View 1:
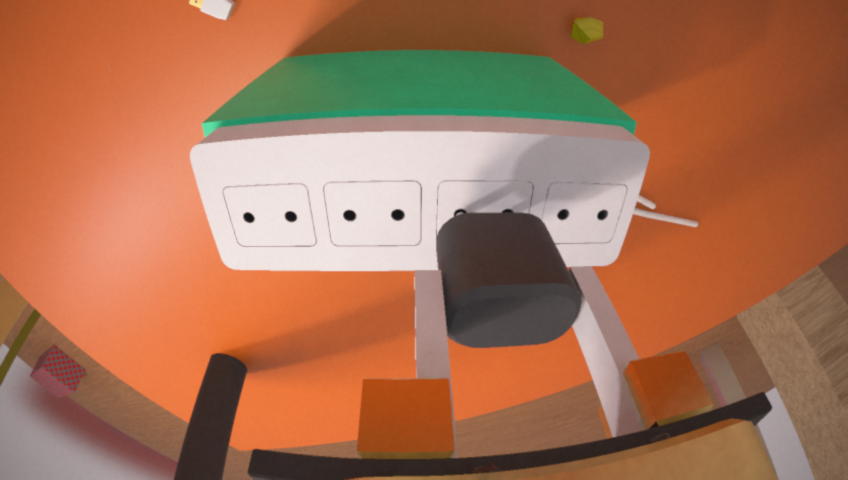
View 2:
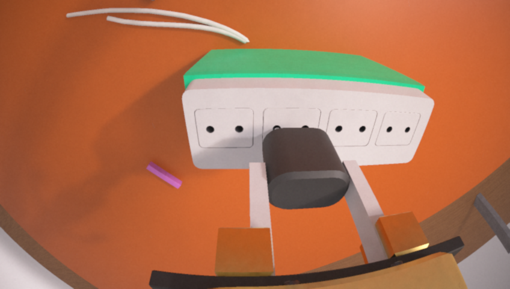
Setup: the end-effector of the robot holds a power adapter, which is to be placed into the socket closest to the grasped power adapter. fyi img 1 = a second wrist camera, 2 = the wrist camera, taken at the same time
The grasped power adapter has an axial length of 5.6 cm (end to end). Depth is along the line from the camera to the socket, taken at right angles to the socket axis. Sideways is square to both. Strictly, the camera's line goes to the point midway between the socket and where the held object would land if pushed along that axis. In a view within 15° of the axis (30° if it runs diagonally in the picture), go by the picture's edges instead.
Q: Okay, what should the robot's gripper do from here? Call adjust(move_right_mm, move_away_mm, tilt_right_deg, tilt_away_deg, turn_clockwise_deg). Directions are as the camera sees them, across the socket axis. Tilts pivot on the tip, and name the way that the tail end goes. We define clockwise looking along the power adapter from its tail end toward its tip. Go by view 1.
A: adjust(0.0, 0.1, 0, 0, 0)
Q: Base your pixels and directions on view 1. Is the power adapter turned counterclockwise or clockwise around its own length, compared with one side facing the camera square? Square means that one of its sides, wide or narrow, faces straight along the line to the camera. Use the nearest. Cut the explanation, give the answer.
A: clockwise
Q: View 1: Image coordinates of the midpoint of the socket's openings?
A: (484, 214)
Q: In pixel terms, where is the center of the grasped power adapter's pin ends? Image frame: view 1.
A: (484, 216)
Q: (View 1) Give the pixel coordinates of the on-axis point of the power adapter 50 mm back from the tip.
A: (511, 308)
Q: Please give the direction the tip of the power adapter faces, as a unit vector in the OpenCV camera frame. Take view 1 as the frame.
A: [-0.01, -0.57, 0.82]
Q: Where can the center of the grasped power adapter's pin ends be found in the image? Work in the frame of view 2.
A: (291, 130)
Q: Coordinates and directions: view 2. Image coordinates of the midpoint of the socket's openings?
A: (291, 128)
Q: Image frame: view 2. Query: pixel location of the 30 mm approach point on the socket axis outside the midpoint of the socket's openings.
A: (299, 157)
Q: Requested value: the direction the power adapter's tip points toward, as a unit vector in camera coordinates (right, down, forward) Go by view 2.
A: [-0.01, -0.57, 0.82]
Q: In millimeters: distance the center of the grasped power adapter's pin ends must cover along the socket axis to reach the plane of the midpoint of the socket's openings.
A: 2 mm
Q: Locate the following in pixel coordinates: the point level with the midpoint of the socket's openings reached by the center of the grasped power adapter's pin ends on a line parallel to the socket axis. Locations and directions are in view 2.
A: (291, 128)
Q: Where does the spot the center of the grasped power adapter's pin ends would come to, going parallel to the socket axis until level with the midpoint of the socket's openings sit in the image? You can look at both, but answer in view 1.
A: (484, 214)
